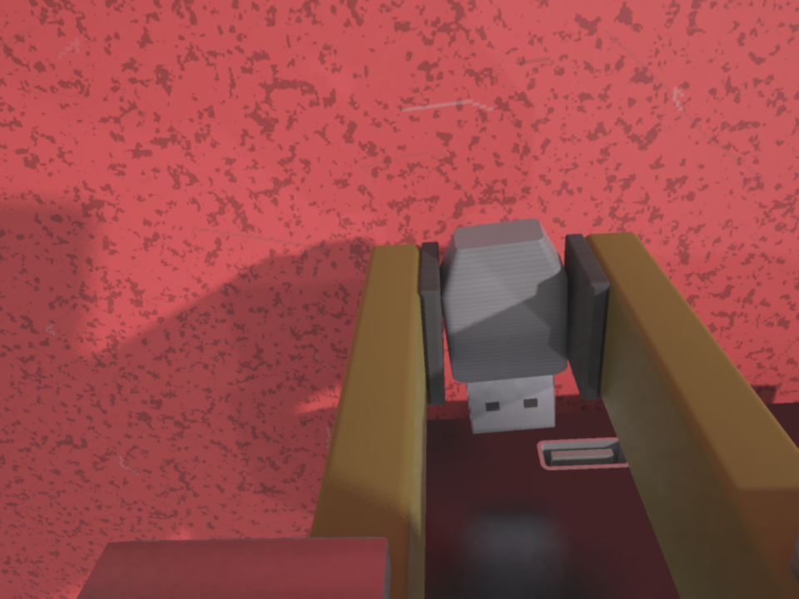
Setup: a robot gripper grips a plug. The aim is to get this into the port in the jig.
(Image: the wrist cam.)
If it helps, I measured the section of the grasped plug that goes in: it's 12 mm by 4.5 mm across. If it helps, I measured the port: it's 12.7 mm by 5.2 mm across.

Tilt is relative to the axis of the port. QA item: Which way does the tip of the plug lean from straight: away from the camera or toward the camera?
The tip leans 7° away from the camera.
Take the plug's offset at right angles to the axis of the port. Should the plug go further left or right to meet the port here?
right
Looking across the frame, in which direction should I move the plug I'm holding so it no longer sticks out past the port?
To the right.
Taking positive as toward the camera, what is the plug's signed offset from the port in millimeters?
+4.9 mm
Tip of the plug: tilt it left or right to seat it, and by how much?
Left by 2°
